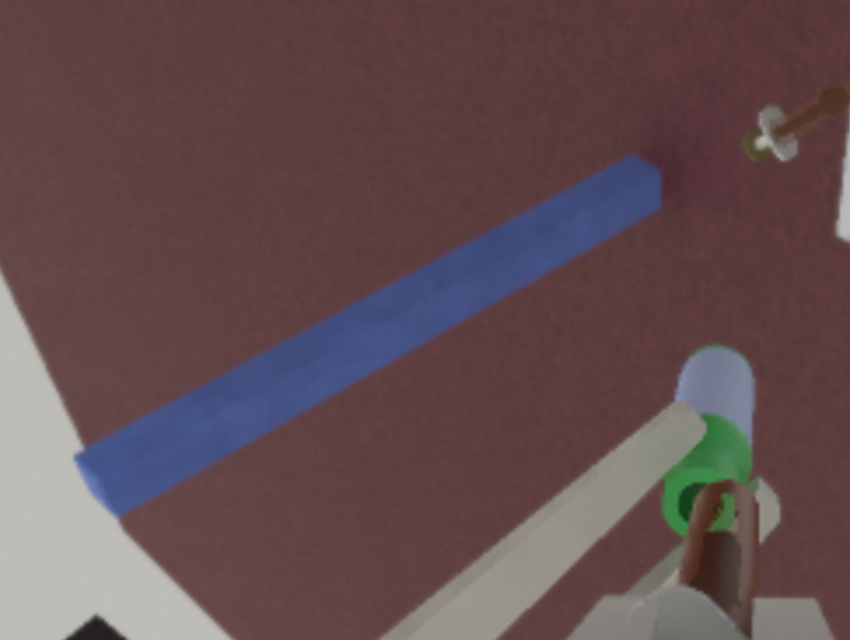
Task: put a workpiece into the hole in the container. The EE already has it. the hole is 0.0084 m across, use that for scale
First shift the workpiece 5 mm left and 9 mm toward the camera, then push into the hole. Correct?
Not yet. That move goes the wrong way. Move the workpiece 5 mm left and 9 mm away from the camera. Then push it straight in.
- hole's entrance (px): (700, 504)
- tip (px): (728, 489)
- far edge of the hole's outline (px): (698, 527)
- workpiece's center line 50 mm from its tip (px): (716, 583)
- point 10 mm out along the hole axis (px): (698, 521)
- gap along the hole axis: 18 mm
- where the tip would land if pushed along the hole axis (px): (730, 461)
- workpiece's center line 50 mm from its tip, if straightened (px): (721, 595)
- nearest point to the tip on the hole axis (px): (696, 535)
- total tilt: 2 degrees
